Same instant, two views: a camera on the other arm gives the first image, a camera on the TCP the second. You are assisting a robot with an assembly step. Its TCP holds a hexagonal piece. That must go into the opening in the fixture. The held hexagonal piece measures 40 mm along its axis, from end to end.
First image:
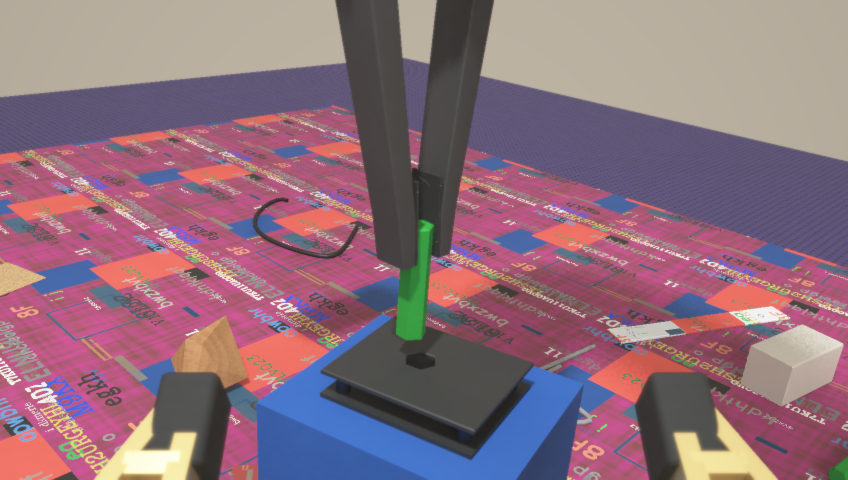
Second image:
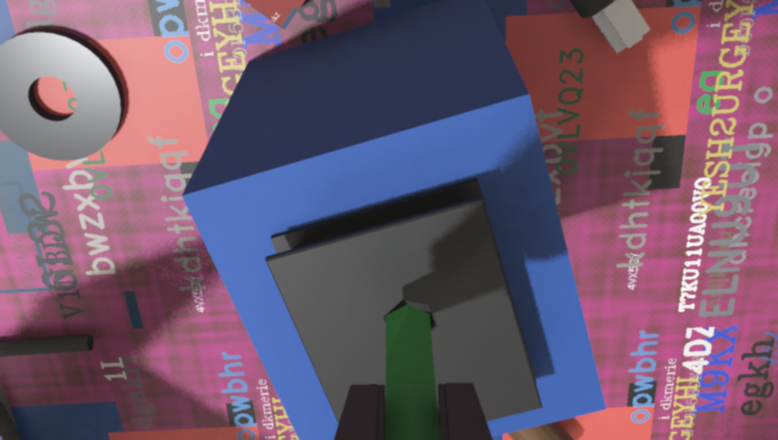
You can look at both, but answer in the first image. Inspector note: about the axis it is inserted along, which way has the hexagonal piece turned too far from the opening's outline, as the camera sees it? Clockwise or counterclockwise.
clockwise
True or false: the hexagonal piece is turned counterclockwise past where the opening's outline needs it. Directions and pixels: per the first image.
False
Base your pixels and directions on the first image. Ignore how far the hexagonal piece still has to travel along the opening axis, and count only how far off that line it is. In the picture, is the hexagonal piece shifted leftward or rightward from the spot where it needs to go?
It's shifted leftward.
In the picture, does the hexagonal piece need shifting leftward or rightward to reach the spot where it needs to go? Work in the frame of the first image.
It needs shifting rightward.
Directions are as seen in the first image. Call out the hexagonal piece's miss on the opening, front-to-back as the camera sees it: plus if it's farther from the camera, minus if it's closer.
+2.9 mm
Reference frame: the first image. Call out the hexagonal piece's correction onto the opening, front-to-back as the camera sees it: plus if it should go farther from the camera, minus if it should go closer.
-2.9 mm
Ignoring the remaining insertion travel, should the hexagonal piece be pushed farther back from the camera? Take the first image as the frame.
No.
